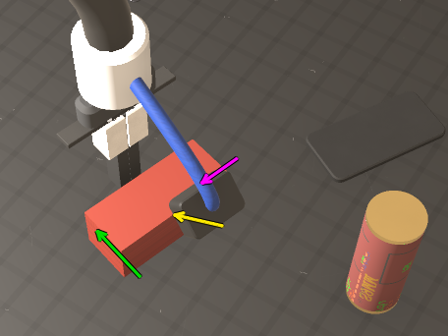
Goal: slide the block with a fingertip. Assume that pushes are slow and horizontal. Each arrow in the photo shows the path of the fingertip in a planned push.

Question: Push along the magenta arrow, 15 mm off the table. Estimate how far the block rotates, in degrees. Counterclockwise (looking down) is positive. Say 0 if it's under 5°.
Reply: 0
